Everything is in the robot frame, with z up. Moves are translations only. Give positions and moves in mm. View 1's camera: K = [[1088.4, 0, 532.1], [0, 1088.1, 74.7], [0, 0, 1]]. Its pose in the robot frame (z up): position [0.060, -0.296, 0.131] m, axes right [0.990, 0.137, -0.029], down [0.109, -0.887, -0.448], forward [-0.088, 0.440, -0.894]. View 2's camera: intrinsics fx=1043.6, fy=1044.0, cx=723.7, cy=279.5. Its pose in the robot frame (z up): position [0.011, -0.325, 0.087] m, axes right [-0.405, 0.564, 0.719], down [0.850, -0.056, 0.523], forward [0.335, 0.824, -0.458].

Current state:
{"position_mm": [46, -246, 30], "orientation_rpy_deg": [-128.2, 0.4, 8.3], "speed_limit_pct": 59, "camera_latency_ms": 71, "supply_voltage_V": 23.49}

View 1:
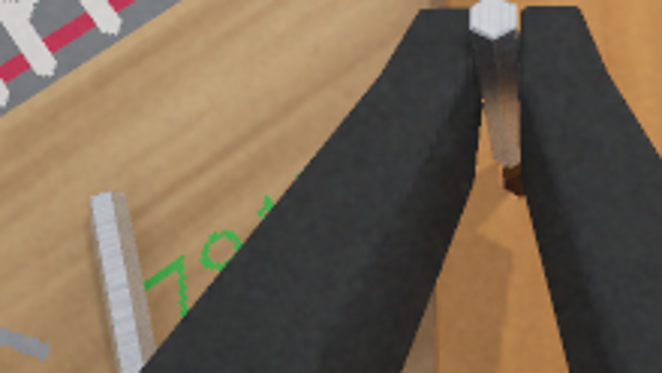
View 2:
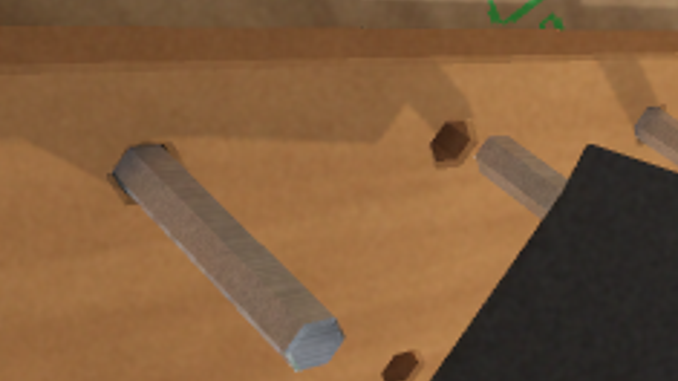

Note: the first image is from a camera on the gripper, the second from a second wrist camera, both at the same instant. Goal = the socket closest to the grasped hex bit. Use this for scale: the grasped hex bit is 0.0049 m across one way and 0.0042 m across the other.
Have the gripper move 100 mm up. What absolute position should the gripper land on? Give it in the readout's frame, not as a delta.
[46, -246, 130]
